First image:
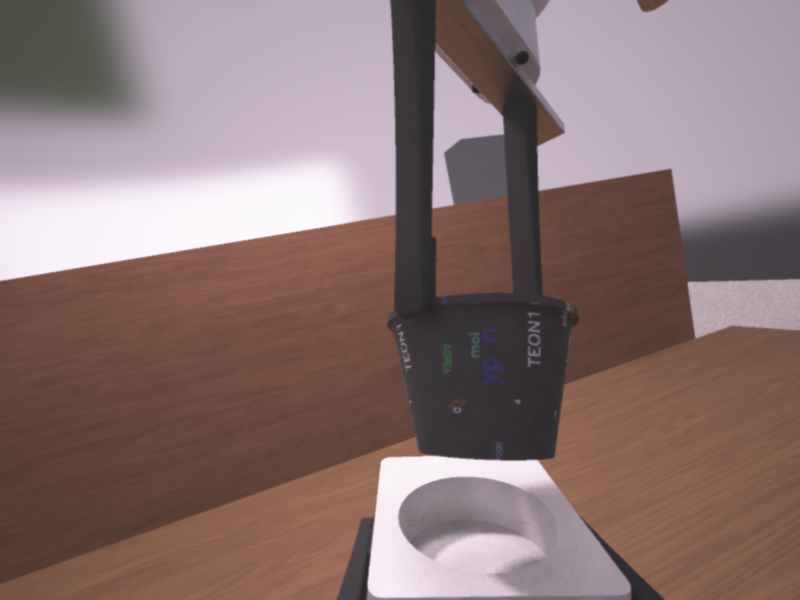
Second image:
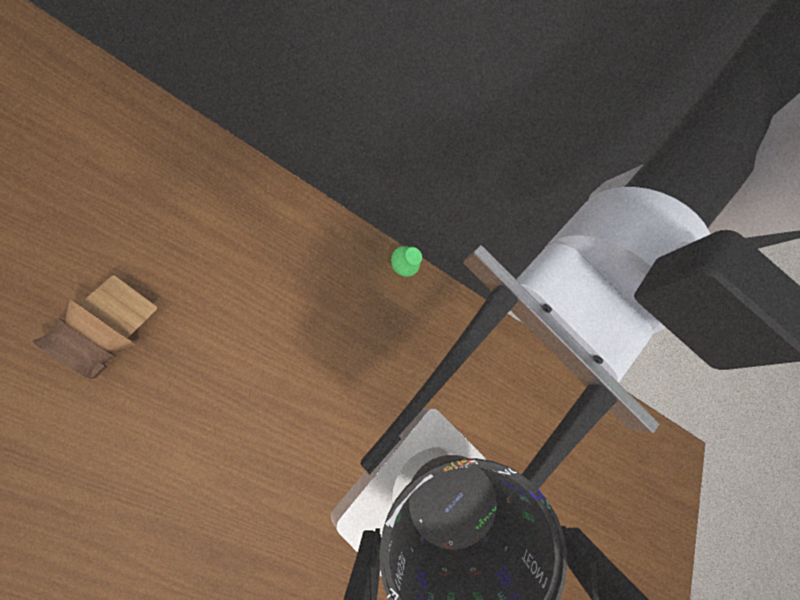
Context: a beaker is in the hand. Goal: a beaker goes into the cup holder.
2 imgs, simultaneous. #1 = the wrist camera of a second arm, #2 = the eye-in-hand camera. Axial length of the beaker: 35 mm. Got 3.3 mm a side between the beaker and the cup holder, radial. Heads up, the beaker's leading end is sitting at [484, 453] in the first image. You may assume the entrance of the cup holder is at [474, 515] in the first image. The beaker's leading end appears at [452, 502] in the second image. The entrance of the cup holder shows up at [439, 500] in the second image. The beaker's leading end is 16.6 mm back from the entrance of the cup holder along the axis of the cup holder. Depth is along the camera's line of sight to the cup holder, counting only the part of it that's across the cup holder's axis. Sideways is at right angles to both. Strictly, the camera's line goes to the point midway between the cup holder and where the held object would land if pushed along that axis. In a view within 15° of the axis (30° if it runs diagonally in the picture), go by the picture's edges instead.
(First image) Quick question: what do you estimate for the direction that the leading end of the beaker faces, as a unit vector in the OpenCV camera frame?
[-0.02, 0.96, -0.28]
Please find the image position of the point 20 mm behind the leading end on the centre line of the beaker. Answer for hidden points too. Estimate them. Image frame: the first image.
[480, 374]
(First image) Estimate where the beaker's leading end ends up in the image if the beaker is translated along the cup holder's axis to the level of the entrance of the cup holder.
[485, 515]
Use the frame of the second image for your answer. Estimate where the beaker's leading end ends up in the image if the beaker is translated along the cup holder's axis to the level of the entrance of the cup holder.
[435, 494]
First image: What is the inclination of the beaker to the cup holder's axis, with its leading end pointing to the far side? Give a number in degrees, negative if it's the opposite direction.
-20
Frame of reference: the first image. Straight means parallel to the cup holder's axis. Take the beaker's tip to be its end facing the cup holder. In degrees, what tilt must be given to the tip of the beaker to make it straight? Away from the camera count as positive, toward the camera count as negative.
+20°
